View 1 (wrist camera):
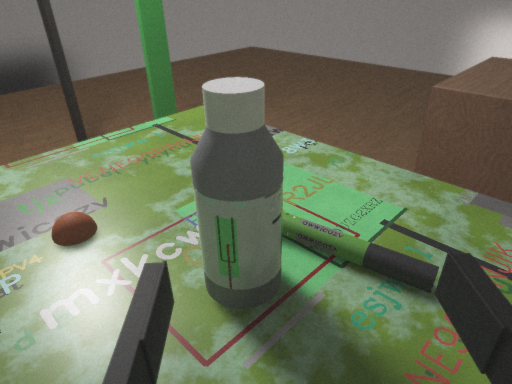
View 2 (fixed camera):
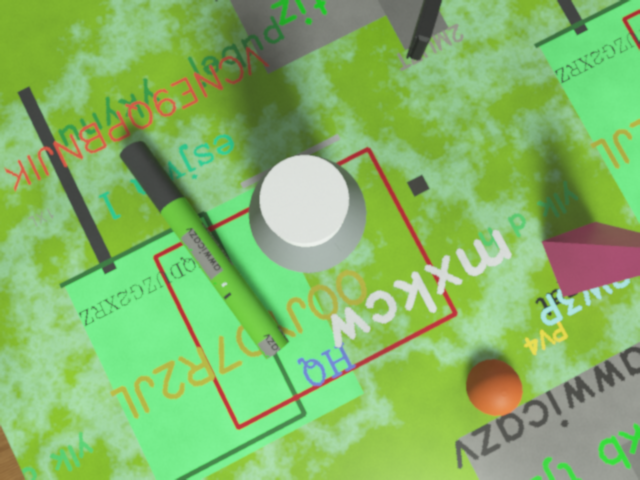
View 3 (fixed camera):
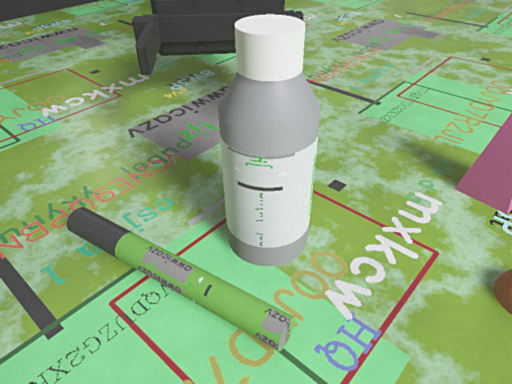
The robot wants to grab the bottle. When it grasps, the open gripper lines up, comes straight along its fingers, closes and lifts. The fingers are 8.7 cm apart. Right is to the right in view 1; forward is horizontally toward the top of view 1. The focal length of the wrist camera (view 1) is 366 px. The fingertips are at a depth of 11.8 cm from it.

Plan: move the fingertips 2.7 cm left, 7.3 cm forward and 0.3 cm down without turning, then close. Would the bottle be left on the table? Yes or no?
No
